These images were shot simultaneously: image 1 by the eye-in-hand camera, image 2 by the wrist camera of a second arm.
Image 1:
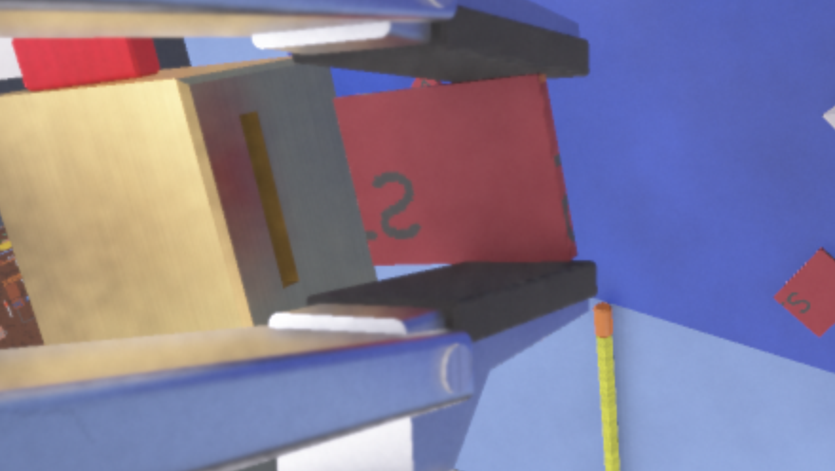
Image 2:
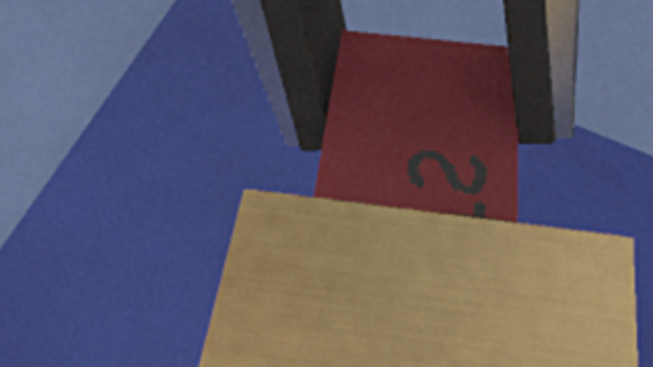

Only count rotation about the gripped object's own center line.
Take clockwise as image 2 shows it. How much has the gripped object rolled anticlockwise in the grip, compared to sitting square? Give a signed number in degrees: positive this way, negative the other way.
-13
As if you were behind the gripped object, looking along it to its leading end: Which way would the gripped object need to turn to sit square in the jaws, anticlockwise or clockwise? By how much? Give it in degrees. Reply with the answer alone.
Clockwise, 13°
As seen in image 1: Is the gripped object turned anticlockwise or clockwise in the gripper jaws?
Anticlockwise
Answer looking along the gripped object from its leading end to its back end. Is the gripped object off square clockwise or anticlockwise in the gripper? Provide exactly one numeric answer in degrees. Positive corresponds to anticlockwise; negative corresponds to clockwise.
-13
